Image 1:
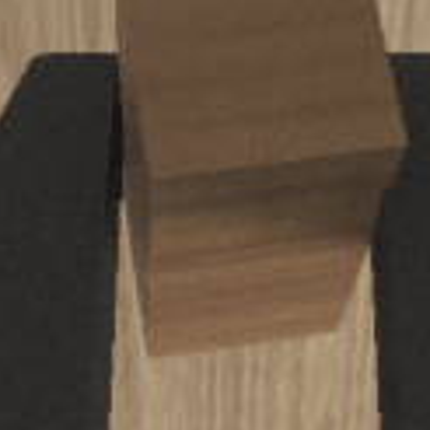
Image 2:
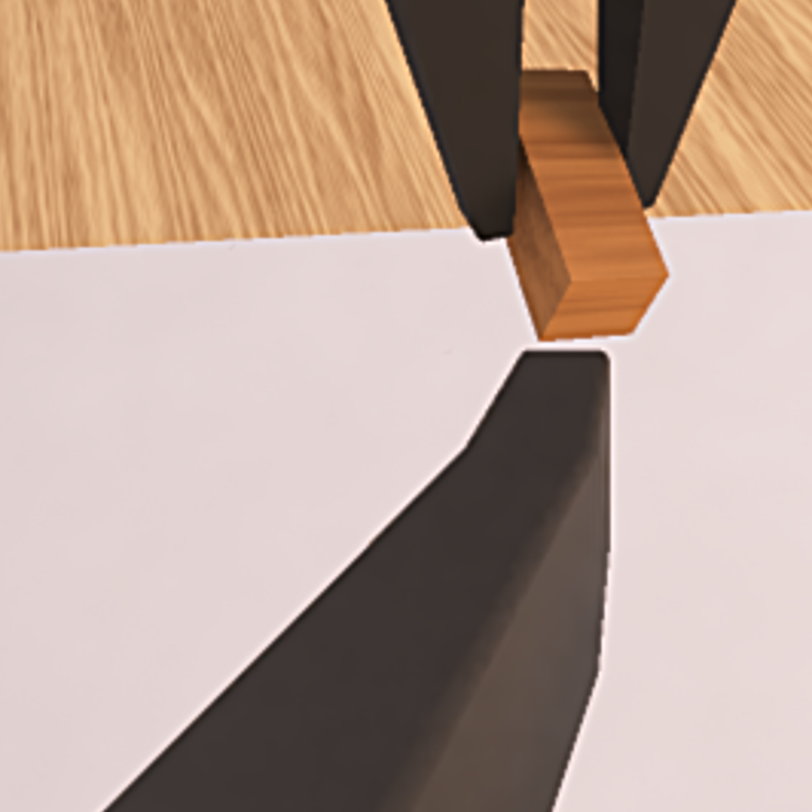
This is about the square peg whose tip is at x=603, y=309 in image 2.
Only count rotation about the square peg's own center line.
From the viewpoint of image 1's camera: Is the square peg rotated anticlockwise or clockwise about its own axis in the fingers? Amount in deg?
Anticlockwise, 10 degrees

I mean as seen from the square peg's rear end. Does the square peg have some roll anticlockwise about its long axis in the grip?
Yes

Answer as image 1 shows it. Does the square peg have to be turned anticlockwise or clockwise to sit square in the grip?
Clockwise

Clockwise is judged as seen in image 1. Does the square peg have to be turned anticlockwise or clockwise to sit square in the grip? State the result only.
Clockwise
